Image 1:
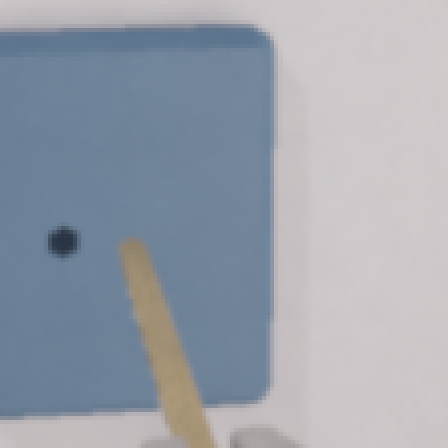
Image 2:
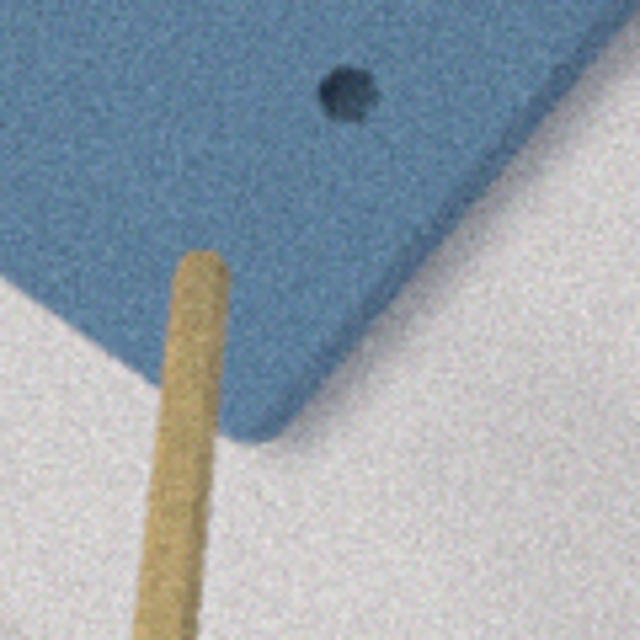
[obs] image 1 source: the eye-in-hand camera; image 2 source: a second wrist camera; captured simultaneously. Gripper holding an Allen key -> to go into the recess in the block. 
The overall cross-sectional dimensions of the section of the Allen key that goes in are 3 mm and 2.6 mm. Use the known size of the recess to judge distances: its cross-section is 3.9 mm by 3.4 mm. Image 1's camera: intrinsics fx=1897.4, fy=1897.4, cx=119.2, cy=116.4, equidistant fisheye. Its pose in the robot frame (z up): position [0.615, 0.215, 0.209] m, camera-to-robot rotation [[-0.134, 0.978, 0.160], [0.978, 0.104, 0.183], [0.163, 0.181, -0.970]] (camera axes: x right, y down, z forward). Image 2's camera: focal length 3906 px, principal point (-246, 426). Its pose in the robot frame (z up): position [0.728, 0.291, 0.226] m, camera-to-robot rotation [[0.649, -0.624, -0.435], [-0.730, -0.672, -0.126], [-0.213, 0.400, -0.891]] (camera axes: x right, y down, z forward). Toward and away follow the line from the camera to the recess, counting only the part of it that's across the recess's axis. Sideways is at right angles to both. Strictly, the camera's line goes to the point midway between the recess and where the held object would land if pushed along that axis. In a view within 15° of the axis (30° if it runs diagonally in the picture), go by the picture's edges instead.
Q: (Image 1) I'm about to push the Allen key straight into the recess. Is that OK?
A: No. Swing the Allen key's back end 4° right and 4° farther from the camera, pivoting on its leading end. Turn it 5° clockwise, as seen from its back end. Move the Allen key 5.6 mm left and 2.6 mm farther from the camera. Then slide it straight in.

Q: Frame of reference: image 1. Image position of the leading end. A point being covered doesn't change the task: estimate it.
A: (131, 251)

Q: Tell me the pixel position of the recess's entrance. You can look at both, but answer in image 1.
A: (63, 242)

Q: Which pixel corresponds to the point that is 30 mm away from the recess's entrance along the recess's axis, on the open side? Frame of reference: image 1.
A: (105, 318)

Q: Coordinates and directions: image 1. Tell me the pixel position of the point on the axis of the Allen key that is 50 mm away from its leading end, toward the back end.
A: (182, 410)

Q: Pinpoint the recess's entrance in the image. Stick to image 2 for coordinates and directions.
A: (348, 95)

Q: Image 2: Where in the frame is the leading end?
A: (203, 270)

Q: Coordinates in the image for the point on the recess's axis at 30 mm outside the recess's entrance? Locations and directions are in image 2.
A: (303, 282)

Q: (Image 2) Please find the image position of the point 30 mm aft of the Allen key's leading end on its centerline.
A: (174, 543)

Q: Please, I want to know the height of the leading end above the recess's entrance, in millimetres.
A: 24.0 mm

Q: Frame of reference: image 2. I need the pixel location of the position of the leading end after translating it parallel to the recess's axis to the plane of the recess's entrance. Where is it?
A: (248, 123)

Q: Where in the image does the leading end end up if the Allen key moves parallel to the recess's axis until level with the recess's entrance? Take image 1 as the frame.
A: (94, 197)
